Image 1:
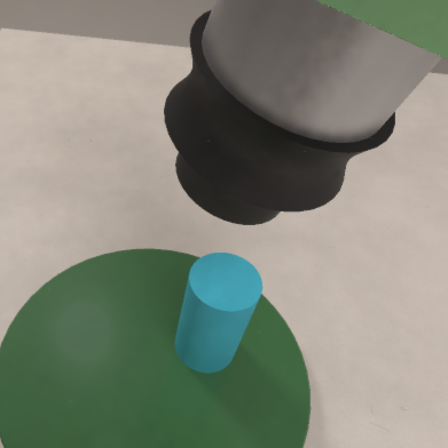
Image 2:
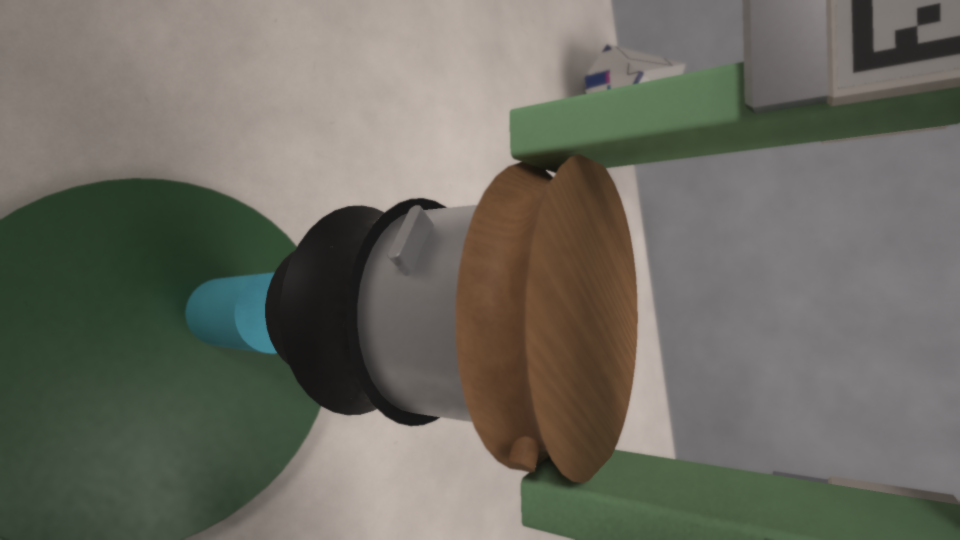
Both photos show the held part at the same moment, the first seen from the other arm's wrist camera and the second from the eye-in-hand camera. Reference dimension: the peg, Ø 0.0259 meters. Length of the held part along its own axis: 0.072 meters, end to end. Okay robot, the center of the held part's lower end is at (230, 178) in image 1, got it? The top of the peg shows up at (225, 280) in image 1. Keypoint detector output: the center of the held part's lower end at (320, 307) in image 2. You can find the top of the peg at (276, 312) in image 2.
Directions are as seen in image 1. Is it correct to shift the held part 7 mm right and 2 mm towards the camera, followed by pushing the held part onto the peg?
No. Tilt the held part's rear end 13.0° left, pivoting on its leading end. Then make that move, and guide it straight on.
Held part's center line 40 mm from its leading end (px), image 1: (309, 48)
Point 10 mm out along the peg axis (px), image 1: (231, 262)
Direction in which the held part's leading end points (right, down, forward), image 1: [-0.26, 0.52, 0.81]
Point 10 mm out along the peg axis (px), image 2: (290, 312)
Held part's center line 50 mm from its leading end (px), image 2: (489, 311)
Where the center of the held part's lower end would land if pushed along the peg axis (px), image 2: (253, 307)
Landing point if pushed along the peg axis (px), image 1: (206, 270)
